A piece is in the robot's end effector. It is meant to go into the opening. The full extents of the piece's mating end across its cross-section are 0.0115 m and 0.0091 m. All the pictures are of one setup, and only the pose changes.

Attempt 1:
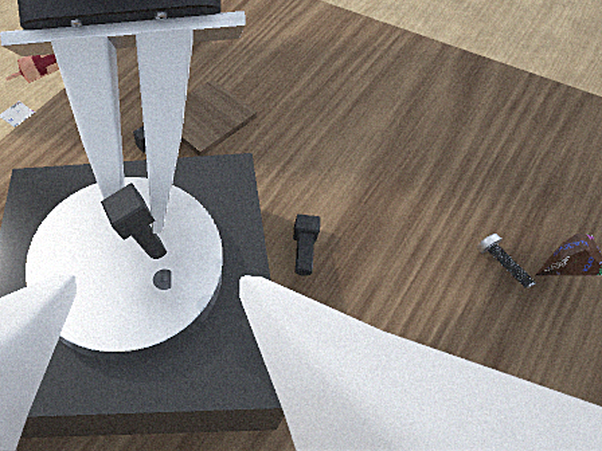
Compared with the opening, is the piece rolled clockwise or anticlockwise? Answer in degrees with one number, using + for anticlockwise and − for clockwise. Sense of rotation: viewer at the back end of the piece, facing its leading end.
23
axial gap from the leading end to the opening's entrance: 26.6 mm

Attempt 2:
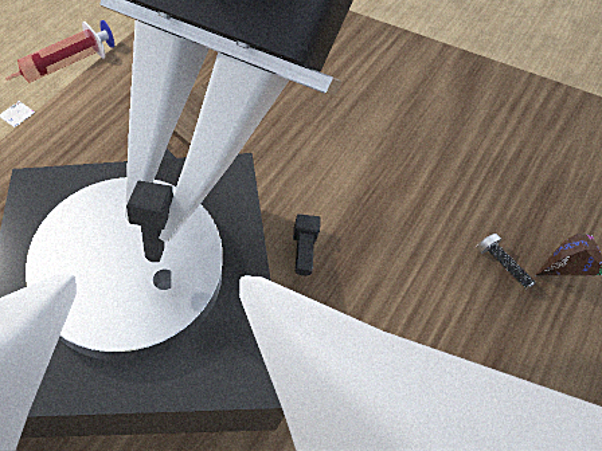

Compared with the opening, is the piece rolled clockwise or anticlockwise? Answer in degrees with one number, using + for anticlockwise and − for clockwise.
-16
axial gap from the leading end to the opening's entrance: 23.3 mm

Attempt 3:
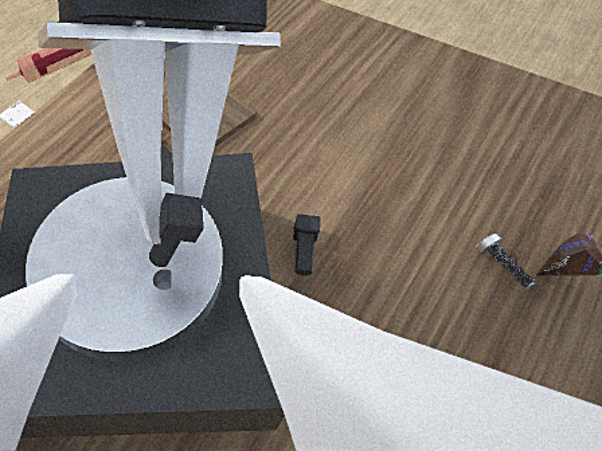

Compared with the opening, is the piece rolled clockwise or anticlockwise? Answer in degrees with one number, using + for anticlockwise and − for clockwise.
-1
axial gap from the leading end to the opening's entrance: 24.9 mm

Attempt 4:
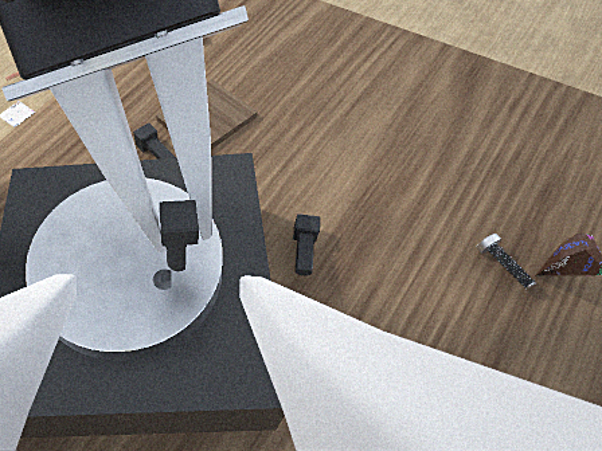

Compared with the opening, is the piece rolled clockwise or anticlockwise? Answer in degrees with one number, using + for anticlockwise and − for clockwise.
3
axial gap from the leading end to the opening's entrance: 18.1 mm

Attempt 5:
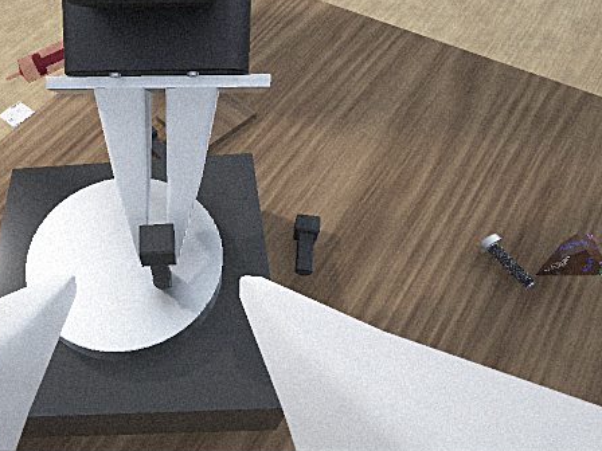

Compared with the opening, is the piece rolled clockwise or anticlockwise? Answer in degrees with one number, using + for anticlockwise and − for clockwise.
0
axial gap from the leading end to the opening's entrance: 0.7 mm

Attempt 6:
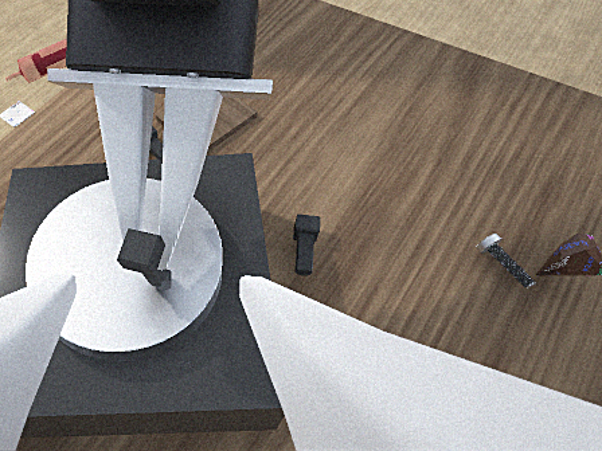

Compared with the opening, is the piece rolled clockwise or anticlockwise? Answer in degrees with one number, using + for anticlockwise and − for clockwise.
-20
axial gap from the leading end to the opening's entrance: 4.9 mm

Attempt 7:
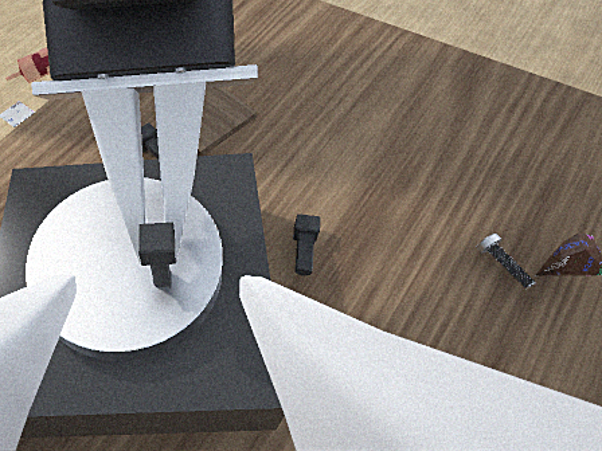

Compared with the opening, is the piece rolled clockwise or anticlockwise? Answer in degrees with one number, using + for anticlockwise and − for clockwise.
0
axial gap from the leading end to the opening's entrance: 1.8 mm

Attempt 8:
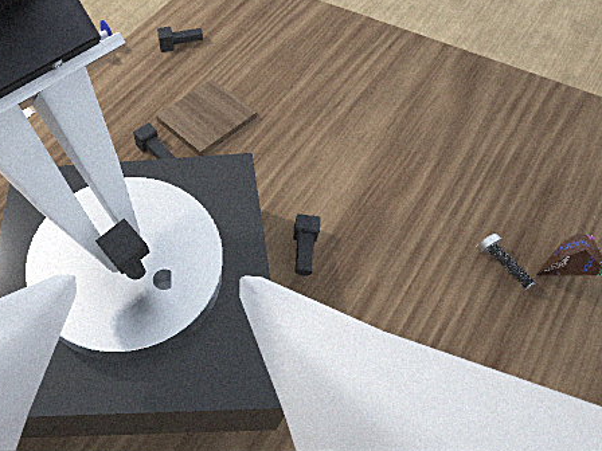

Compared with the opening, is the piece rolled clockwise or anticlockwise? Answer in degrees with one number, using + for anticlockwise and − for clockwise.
38
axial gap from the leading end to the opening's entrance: 14.6 mm
